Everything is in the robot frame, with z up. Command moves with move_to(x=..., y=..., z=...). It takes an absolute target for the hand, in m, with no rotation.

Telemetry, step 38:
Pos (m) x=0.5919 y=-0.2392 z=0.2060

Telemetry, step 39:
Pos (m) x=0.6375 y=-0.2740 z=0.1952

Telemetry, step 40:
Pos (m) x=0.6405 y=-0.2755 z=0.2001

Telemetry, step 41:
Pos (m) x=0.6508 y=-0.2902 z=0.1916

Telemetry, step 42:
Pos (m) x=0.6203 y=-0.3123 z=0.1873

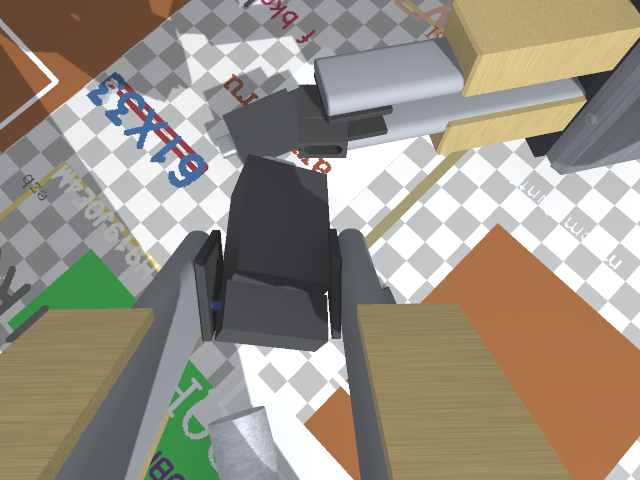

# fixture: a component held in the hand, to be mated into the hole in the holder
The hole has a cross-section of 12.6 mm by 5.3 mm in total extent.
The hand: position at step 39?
x=0.6375 y=-0.2740 z=0.1952
